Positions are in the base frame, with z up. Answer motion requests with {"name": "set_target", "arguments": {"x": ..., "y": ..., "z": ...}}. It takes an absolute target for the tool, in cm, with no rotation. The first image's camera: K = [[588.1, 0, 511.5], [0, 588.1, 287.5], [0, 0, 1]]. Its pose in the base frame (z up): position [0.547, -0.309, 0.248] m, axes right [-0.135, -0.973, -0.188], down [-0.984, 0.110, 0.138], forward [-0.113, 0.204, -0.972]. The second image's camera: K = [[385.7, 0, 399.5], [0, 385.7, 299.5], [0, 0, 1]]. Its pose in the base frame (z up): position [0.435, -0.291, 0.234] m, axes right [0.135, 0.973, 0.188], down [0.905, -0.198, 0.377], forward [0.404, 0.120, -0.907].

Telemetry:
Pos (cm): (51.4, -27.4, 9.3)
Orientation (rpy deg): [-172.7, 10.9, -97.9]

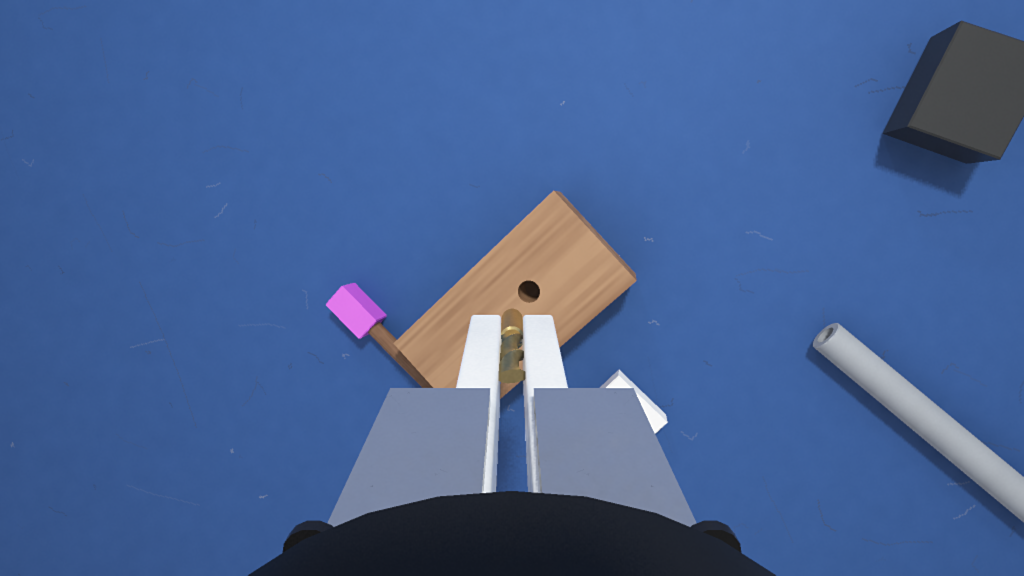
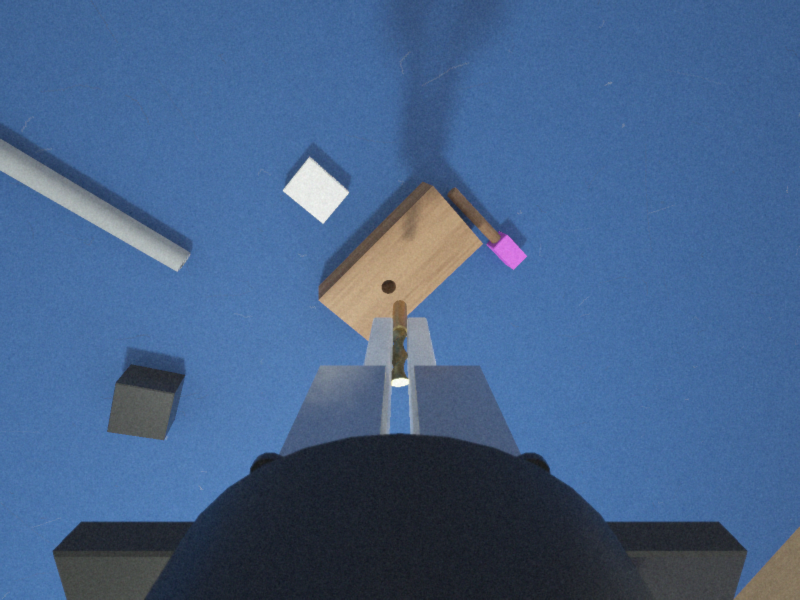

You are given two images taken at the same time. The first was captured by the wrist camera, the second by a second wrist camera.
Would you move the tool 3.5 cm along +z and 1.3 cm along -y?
{"name": "set_target", "arguments": {"x": 51.4, "y": -28.7, "z": 12.8}}
